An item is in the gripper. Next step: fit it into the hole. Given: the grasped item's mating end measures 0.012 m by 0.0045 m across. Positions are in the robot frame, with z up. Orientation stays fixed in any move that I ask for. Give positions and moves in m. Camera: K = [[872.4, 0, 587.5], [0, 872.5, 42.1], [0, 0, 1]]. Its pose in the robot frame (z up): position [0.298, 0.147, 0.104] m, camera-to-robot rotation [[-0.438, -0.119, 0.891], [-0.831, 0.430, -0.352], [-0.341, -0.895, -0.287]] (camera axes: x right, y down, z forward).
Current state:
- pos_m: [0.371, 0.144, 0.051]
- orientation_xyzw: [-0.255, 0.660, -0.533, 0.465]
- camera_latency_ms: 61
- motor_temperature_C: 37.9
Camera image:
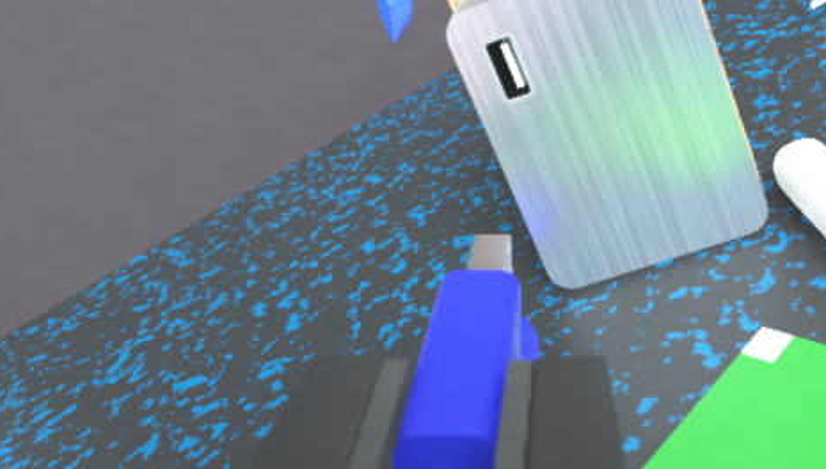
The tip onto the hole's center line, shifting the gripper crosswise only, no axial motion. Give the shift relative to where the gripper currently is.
[0.002, 0.003, 0.003]
